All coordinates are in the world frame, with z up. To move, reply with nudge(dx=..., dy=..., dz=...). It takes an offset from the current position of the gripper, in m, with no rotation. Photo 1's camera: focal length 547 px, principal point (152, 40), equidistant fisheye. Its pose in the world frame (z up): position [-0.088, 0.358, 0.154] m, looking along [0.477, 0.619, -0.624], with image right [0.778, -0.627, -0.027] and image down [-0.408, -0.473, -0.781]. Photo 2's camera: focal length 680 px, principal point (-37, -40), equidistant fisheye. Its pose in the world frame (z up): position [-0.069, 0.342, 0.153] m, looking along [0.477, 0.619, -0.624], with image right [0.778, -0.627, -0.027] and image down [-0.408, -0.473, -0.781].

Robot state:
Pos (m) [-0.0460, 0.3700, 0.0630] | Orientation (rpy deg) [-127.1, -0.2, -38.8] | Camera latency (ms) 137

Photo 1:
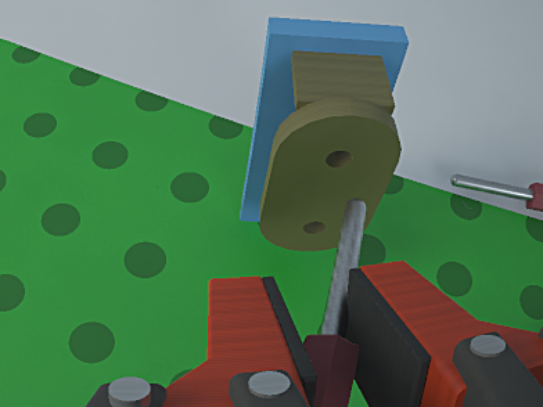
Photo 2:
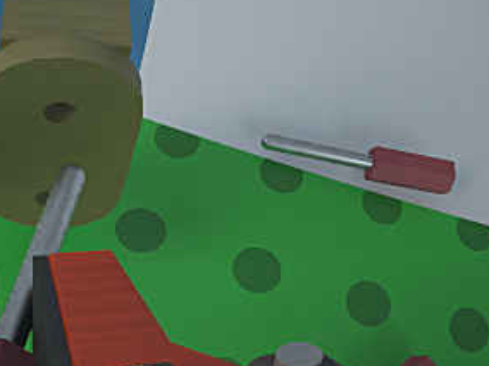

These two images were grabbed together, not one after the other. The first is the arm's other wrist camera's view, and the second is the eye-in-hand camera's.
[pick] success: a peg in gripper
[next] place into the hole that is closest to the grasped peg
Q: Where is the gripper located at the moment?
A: [-0.0460, 0.3700, 0.0630]
